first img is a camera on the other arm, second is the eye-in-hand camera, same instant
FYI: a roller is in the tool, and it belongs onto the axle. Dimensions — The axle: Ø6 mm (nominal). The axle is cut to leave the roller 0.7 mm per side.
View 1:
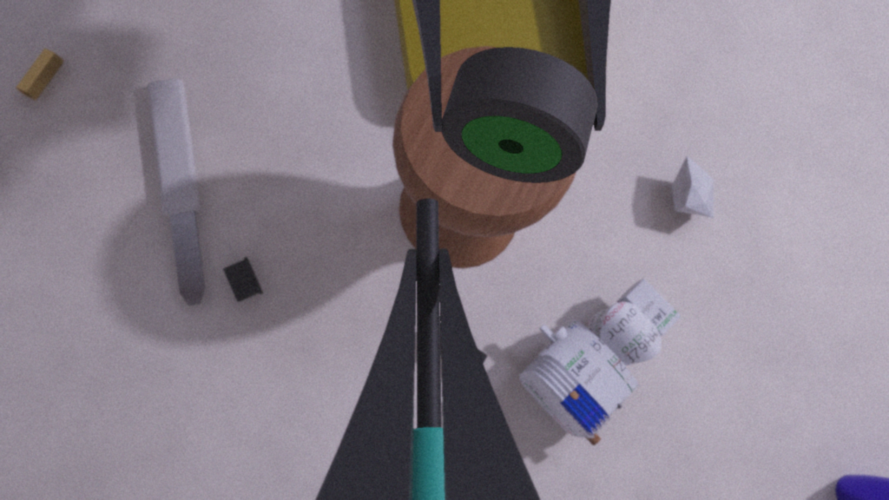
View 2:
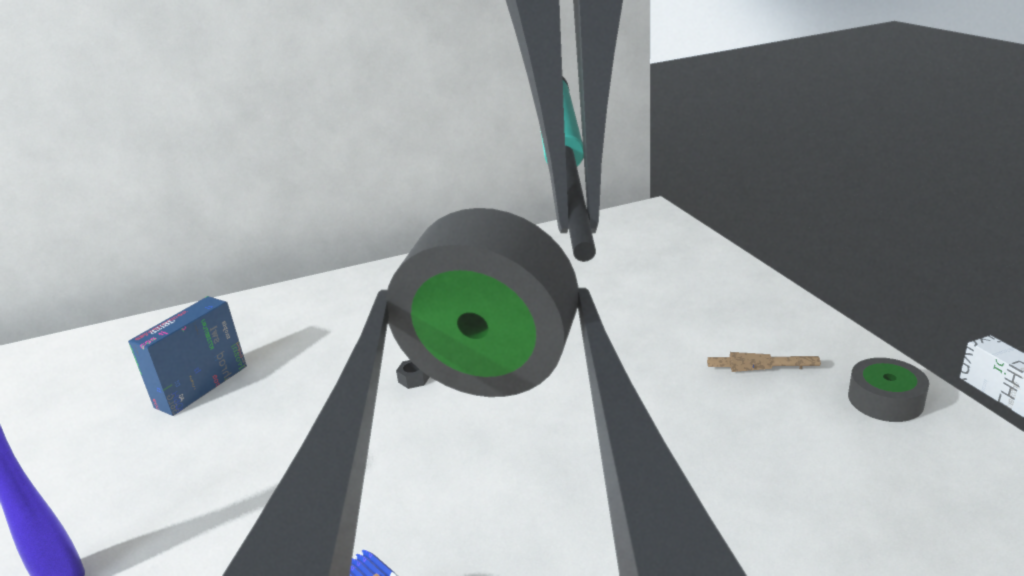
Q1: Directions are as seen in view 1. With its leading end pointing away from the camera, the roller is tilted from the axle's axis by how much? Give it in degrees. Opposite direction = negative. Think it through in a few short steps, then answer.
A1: Leading end at (510, 146)
10 mm back along its center line: (519, 116)
If it were straight, that would be at (509, 115)
The difference has a component of 0.5 px further from the camera
At about 1.88 px/mm, that's 0.5 / 1.88 = 0.3 mm
Its tail end leans asin(0.3 / 10) = 2° that way, so its leading end points nearer to the camera
Final answer: -2
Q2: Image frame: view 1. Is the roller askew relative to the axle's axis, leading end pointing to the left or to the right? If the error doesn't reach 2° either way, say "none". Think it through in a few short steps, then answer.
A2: Leading end at (510, 146)
10 mm back along its center line: (519, 116)
If it were straight, that would be at (509, 115)
The difference has a component of 10.2 px to the right
At about 3.52 px/mm, that's 10.2 / 3.52 = 2.9 mm
Its tail end leans asin(2.9 / 10) = 17° that way, so its leading end points to the left
Final answer: left
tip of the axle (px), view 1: (427, 203)
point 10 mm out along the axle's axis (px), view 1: (427, 170)
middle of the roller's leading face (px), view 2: (494, 283)
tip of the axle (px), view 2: (584, 252)
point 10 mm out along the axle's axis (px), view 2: (588, 273)
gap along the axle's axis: 16.4 mm
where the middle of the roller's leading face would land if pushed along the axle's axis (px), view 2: (493, 248)
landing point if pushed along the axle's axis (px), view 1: (513, 200)
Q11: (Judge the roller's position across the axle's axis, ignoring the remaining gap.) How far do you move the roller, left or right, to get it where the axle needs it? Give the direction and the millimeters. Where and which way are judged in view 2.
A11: 23.2 mm right
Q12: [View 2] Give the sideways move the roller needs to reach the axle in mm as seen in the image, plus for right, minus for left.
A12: +23.2 mm
